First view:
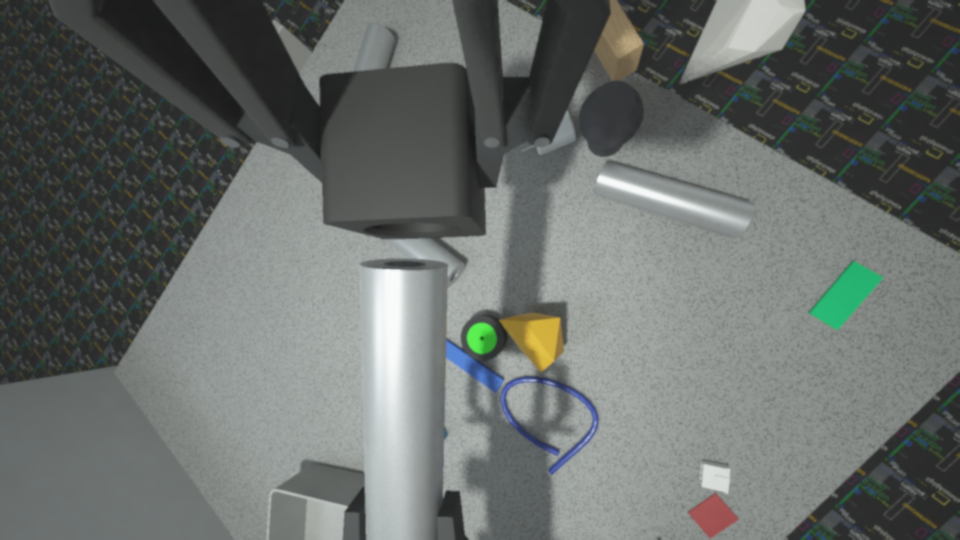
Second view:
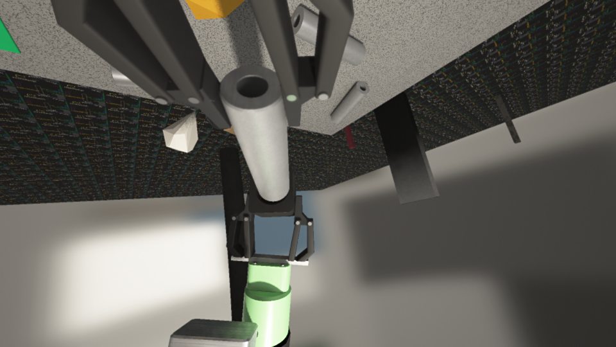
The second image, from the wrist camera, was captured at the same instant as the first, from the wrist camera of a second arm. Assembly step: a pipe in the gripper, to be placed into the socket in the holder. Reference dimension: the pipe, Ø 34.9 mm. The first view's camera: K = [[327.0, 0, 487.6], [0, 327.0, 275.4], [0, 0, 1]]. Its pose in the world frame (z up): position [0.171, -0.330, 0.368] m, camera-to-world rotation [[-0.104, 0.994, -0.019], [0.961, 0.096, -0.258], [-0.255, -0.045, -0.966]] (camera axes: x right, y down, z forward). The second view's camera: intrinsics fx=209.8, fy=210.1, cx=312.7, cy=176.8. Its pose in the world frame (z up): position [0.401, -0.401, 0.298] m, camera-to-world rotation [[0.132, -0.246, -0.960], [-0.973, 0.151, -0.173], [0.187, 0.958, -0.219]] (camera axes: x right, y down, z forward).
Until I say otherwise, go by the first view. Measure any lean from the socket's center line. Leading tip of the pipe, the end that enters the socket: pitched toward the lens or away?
Toward the lens
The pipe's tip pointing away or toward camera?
toward
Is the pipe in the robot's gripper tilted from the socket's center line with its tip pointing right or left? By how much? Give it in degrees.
1.6° right
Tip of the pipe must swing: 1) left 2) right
1
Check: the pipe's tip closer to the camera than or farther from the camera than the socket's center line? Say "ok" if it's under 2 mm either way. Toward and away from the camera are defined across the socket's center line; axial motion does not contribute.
ok
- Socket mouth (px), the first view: [415, 231]
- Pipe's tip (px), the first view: [405, 263]
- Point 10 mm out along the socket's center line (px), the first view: [416, 255]
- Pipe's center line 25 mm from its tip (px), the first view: [405, 322]
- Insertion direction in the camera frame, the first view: [-0.03, -1.00, 0.00]
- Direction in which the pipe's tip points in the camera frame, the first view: [0.04, -0.98, -0.17]
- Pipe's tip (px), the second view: [273, 186]
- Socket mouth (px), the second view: [272, 187]
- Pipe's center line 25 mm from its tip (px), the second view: [271, 176]
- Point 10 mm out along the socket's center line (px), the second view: [270, 185]
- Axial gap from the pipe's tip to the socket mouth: 13.5 mm
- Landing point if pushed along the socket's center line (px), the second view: [275, 189]
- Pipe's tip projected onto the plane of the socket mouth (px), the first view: [404, 230]
